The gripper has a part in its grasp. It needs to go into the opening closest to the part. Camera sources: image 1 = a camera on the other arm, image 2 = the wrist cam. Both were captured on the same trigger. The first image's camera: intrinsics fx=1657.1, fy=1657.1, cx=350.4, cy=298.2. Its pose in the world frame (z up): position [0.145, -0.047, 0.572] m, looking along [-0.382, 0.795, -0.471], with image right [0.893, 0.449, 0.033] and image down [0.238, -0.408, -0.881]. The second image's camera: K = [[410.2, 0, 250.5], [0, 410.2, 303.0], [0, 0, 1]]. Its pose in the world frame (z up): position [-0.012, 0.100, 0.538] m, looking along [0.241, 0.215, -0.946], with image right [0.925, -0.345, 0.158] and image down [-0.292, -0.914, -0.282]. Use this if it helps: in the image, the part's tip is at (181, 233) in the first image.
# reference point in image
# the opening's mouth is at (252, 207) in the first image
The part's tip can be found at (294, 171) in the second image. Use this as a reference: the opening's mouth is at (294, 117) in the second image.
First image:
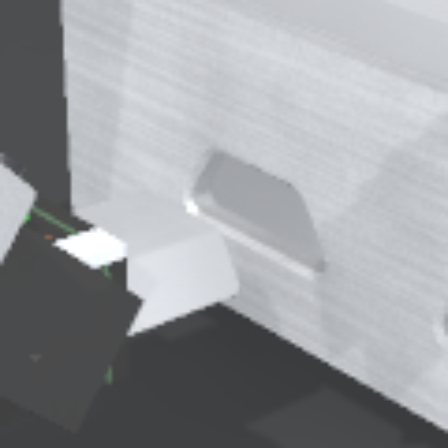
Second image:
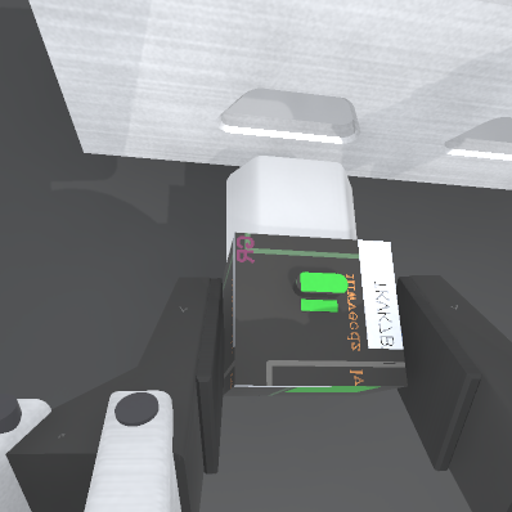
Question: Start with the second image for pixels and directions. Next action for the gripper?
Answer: It's lined up and straight, so push it straight in.
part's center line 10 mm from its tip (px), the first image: (127, 252)
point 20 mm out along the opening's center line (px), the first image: (148, 244)
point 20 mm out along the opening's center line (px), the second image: (297, 196)
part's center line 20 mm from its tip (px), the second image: (299, 256)
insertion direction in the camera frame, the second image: [-0.01, -0.96, 0.28]
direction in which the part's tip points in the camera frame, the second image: [-0.01, -0.96, 0.29]
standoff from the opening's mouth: 14 mm
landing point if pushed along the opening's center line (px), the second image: (292, 118)
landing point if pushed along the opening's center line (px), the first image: (251, 209)
